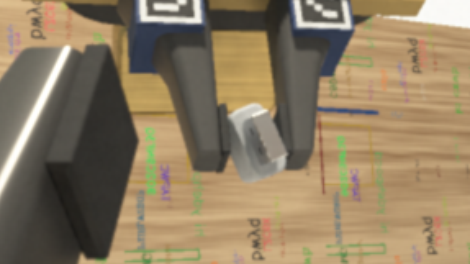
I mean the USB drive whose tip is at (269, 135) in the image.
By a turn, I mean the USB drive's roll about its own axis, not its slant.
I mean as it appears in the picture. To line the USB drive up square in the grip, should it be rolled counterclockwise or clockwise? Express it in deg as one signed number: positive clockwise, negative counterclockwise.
22.5
